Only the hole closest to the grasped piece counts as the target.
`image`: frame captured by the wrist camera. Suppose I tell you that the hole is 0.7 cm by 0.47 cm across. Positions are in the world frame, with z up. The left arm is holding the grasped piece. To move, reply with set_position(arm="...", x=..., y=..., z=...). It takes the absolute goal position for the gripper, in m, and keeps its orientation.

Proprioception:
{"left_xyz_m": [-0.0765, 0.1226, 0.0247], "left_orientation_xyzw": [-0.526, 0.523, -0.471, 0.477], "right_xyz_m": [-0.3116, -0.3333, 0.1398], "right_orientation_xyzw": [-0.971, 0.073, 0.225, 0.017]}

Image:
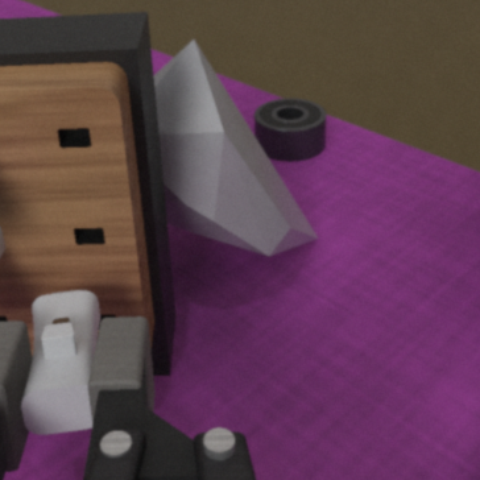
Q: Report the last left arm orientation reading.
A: [-0.526, 0.523, -0.471, 0.477]

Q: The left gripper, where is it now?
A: [-0.0765, 0.1226, 0.0247]
